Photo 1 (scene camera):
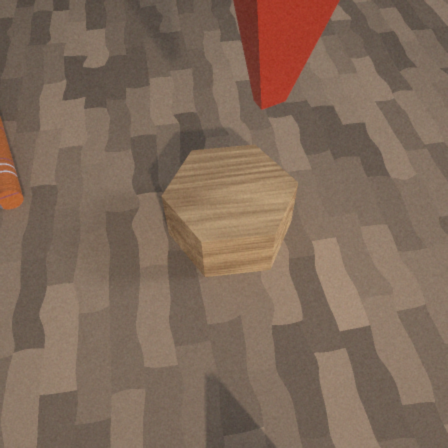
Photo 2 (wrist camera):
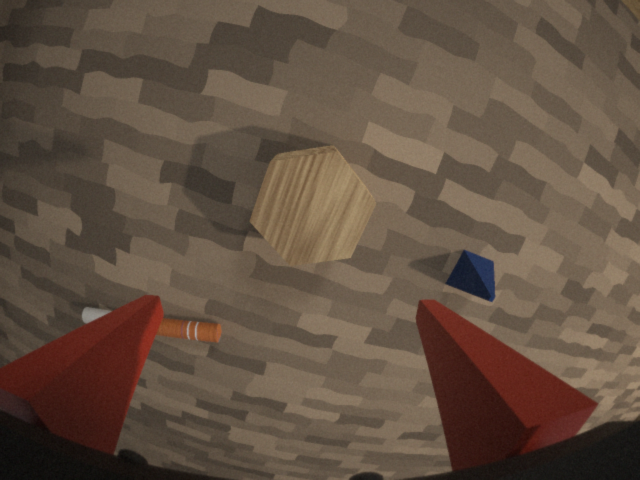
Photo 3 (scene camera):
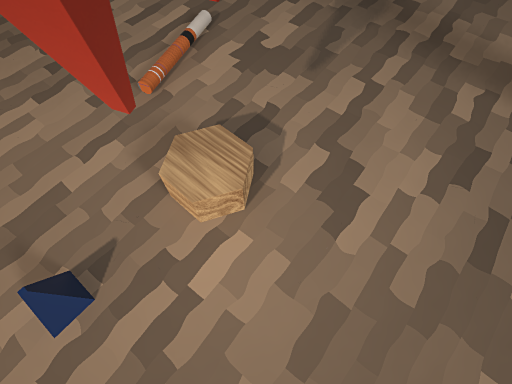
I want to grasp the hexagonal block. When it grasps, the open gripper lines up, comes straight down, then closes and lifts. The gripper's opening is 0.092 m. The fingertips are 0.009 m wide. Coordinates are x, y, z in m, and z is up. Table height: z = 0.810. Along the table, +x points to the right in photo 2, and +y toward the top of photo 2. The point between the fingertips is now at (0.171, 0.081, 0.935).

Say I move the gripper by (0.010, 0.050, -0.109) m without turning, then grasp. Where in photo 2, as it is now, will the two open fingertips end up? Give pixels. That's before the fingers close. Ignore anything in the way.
(240, 135) and (389, 137)

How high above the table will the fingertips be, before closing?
0.016 m

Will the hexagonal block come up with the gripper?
No.

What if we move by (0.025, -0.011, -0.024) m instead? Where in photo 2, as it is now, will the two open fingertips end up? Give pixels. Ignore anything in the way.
(242, 297) and (452, 296)

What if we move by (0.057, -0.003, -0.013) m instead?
(318, 297) and (526, 290)
